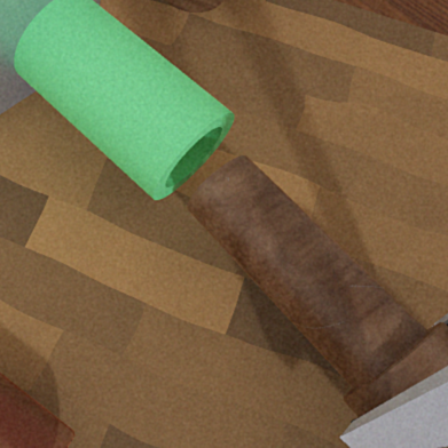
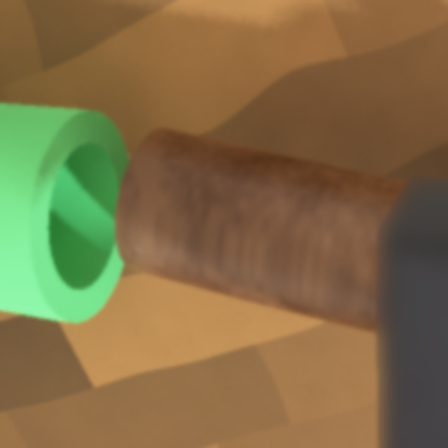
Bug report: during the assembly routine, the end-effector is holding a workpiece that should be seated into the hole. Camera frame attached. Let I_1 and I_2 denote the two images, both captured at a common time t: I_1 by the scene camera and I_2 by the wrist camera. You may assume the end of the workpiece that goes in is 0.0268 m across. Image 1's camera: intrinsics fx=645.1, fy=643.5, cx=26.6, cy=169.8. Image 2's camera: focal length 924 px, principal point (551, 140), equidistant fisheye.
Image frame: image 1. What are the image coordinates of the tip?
(217, 183)
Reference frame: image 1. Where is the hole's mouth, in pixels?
(193, 157)
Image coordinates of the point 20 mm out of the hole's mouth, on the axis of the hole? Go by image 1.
(239, 197)
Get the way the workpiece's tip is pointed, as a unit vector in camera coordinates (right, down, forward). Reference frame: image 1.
[-0.56, -0.70, 0.45]
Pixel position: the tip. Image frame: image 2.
(150, 199)
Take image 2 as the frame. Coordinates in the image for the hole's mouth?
(86, 216)
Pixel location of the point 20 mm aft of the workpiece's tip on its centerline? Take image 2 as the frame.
(248, 223)
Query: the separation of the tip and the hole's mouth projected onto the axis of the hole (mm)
11
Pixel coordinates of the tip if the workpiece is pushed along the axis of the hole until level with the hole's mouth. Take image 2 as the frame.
(100, 193)
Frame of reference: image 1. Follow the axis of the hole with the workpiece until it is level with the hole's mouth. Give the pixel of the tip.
(194, 163)
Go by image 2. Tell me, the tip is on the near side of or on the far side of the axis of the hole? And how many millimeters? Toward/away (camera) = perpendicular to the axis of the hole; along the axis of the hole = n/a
5 mm to the far side
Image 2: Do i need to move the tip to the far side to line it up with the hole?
no
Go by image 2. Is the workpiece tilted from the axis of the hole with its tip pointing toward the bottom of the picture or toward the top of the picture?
up
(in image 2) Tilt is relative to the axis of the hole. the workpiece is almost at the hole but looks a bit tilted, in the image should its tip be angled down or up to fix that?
its tip should be angled down.
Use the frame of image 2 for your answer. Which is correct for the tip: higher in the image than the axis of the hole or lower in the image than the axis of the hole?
higher
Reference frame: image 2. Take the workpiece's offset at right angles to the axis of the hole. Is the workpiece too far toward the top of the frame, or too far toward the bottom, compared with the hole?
Too far toward the top
